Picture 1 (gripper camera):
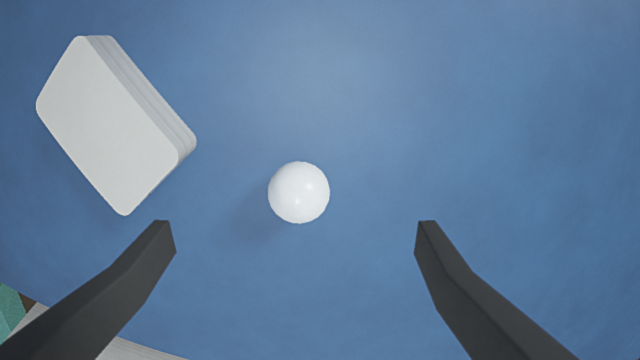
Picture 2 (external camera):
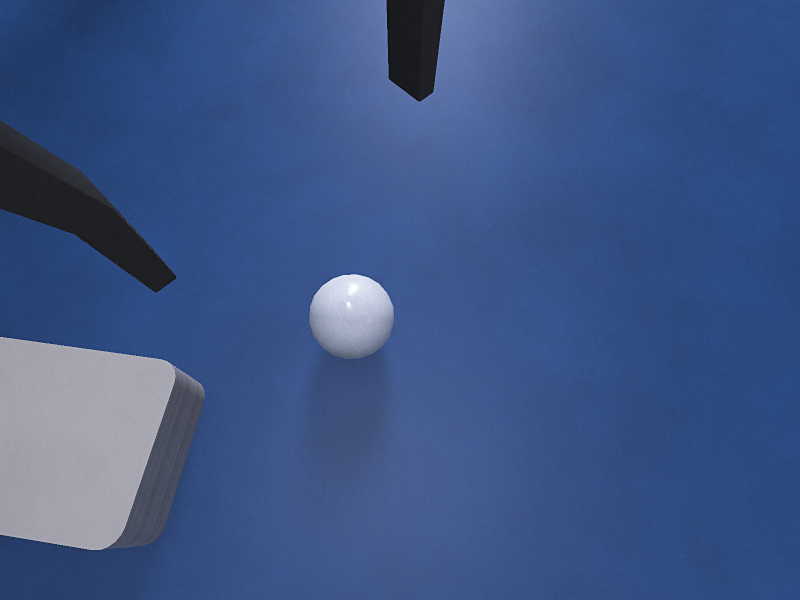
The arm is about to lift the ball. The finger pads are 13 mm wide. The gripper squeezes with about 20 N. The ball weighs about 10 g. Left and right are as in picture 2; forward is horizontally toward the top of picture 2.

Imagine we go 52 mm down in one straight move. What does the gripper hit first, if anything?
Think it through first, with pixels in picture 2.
Path of the gripper's tip: (293, 167) to (323, 263)
Height above the table: 87 mm to 35 mm
Nothing is in the way.
Answer: Nothing
